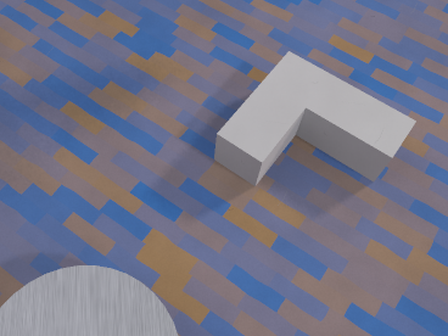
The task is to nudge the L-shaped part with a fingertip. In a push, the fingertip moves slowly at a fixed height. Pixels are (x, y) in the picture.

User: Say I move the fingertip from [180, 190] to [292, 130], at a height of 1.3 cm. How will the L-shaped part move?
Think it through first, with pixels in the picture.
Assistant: In the picture, it goes mostly right.
The center of mass is at [305, 122].
The push's line passes through the center of mass.
Pushing right, through the center of mass, slides it with almost no turn.
Answer: It slides along with almost no turn.
